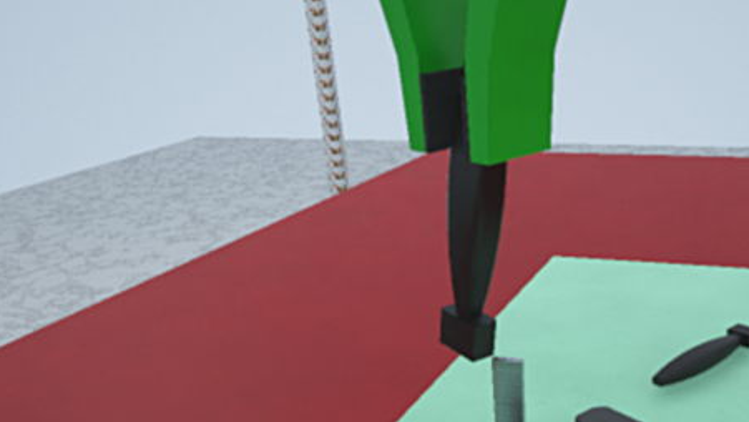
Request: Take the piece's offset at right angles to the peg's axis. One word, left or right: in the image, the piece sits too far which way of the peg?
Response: left

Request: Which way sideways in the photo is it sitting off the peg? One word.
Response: left

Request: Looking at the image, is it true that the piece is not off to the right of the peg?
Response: Yes

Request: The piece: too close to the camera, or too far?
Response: Too far

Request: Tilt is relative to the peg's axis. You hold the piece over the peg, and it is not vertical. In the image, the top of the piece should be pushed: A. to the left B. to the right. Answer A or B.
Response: A

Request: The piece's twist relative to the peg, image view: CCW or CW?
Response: CW

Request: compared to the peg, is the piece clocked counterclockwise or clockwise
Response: clockwise

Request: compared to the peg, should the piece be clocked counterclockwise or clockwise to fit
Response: counterclockwise

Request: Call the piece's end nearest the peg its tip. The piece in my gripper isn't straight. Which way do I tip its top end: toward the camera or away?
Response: Away from the camera.
